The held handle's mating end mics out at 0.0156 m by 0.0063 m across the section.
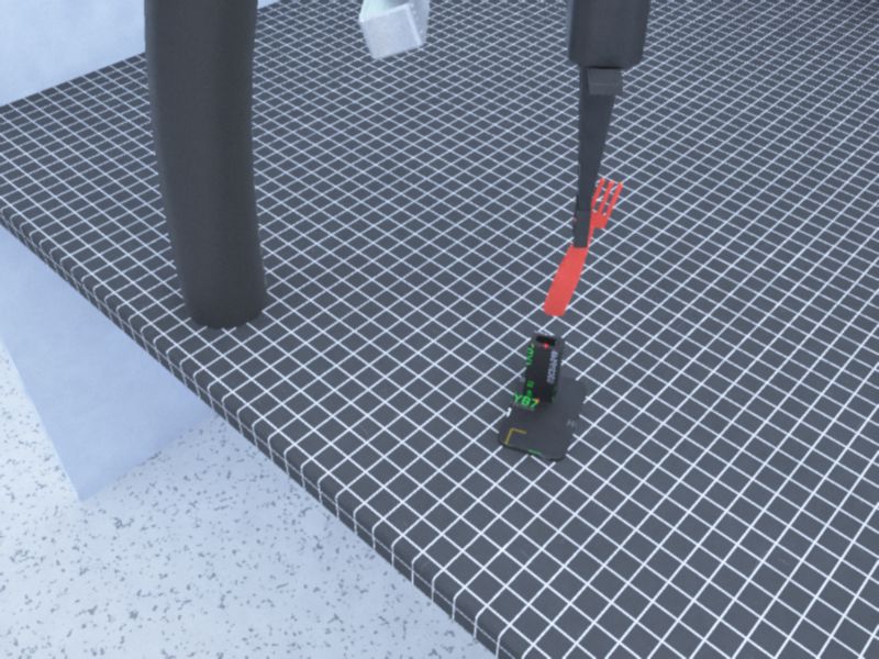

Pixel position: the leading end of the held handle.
[551, 313]

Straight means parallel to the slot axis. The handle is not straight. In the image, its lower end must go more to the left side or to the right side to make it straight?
right

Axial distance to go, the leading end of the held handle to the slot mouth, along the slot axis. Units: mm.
17.1 mm

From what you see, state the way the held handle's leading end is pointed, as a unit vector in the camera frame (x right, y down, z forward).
[-0.14, 0.57, 0.81]

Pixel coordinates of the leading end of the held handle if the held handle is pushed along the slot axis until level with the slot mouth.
[549, 330]

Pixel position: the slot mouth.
[547, 340]

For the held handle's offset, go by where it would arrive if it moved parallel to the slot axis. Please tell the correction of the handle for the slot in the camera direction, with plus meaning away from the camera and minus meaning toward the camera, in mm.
-10.4 mm

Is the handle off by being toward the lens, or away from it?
Away from the lens, 10.4 mm.

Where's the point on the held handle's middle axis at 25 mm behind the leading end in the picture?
[560, 292]

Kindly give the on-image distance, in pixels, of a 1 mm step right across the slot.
1.4

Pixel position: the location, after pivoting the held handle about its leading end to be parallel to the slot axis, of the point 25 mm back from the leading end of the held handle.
[555, 286]

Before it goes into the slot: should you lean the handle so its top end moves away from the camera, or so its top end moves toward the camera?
away

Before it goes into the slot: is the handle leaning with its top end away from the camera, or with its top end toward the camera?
toward
